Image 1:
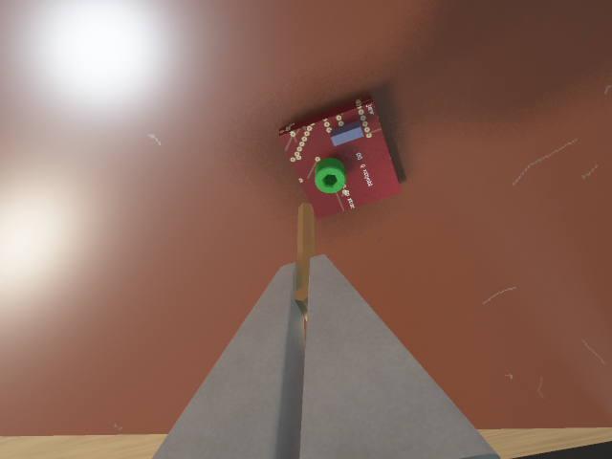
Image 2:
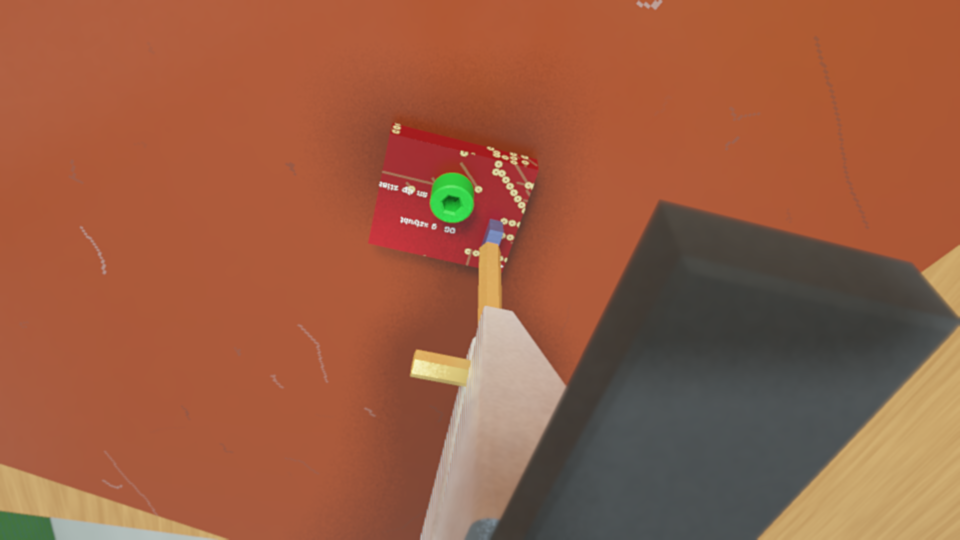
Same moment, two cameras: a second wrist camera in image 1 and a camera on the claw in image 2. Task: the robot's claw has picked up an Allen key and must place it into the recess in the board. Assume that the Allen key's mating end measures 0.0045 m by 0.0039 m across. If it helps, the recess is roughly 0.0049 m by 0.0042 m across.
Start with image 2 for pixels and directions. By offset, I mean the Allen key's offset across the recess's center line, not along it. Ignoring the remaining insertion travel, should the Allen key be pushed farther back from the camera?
Yes.
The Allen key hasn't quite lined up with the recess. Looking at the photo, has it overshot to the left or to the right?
It has overshot to the right.
